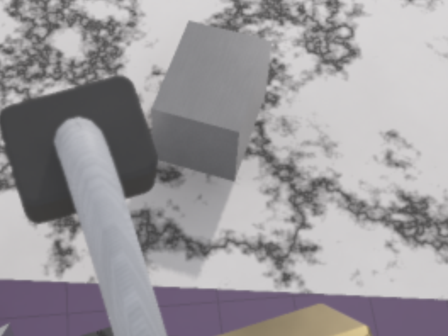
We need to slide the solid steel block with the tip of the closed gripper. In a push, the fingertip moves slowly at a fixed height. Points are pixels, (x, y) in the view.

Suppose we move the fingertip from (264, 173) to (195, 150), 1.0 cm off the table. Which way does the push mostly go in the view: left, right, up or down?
left

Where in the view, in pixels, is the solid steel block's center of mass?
(211, 100)

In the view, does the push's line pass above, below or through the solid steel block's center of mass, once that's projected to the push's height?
Below it

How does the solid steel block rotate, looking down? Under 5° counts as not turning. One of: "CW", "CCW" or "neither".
CW
